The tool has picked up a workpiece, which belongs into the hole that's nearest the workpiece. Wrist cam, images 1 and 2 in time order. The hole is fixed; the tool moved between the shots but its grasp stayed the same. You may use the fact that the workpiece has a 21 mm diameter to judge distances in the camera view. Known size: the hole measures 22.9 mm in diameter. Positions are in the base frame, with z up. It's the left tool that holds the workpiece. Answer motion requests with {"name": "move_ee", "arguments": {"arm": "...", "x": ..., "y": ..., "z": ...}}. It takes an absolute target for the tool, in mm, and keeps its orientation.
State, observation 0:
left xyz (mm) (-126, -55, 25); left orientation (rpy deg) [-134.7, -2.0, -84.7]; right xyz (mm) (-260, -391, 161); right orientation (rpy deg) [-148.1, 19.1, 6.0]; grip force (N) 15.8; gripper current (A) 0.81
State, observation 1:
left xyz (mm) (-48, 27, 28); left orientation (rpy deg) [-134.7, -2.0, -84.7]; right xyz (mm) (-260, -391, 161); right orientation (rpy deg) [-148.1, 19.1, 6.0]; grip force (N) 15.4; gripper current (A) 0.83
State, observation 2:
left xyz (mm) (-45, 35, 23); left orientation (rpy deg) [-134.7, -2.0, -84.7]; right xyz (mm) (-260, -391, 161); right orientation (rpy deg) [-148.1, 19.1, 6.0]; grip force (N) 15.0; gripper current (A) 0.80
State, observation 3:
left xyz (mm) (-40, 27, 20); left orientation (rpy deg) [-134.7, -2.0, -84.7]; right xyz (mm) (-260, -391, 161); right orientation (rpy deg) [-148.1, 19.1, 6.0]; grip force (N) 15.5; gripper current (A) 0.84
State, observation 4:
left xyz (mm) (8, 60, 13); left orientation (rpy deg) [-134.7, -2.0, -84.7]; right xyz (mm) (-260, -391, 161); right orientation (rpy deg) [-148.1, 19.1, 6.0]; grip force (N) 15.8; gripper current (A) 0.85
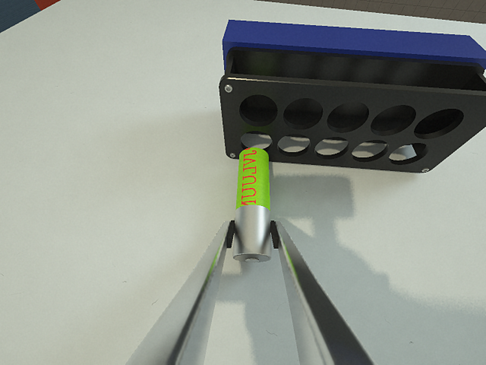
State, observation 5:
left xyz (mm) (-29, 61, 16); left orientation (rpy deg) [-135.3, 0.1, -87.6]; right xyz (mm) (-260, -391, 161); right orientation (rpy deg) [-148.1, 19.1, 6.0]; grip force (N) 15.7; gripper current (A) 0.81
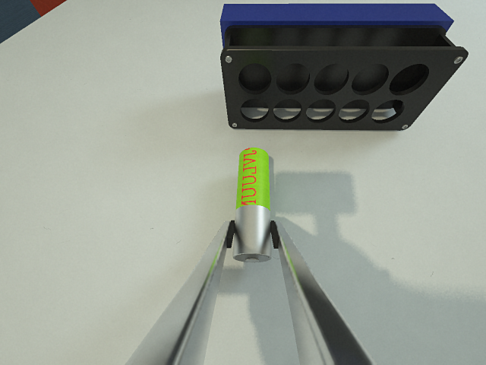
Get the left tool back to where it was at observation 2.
{"name": "move_ee", "arguments": {"arm": "left", "x": -45, "y": 35, "z": 23}}
